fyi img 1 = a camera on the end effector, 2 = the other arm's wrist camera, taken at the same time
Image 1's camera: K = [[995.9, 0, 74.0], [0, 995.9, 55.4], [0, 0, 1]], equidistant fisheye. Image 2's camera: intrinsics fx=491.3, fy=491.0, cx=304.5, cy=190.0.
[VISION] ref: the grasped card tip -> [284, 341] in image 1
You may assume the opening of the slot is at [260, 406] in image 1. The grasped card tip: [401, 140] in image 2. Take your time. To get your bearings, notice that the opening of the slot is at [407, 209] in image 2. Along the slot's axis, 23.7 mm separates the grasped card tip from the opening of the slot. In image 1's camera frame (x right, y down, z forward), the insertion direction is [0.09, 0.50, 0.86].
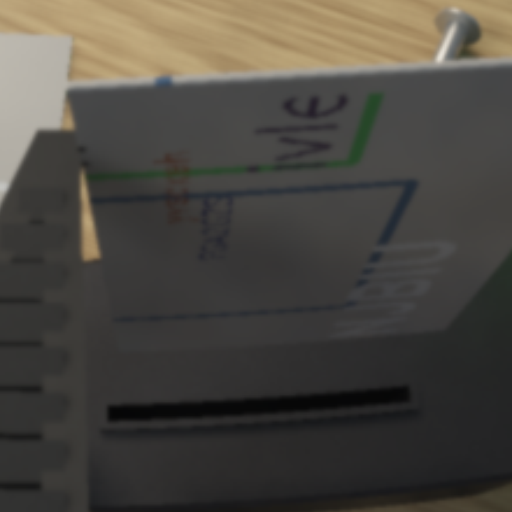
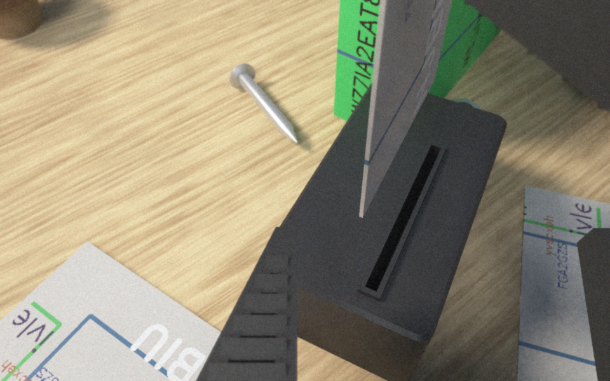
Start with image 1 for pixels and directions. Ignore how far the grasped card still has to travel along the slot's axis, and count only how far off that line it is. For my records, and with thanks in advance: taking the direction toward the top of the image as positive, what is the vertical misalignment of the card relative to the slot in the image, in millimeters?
+6.4 mm
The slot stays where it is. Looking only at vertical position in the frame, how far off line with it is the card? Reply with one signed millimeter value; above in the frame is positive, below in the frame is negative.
+6.4 mm
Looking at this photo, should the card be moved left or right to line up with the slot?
It should be moved left.
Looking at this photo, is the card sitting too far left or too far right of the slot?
It's sitting too far right.
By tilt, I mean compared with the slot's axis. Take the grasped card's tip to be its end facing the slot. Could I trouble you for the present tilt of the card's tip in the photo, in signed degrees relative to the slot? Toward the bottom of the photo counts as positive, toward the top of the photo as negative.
+2°
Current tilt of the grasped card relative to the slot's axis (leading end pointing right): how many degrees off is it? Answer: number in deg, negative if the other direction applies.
0
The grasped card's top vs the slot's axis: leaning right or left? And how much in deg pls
0°
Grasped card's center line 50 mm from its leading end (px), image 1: [327, 227]
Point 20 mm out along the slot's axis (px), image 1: [271, 384]
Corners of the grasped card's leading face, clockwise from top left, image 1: [127, 347], [435, 326], [436, 331], [127, 352]
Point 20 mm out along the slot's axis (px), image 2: [419, 164]
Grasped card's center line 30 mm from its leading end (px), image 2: [418, 40]
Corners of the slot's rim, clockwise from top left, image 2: [431, 144], [441, 147], [376, 291], [364, 286]
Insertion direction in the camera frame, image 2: [0.00, 0.62, 0.79]
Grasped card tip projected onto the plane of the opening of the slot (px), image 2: [389, 196]
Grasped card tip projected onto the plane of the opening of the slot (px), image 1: [271, 371]
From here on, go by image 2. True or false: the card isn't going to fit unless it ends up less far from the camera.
True
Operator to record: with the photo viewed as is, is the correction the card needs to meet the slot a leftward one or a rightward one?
Rightward
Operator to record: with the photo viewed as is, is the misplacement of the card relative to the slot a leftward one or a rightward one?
Leftward
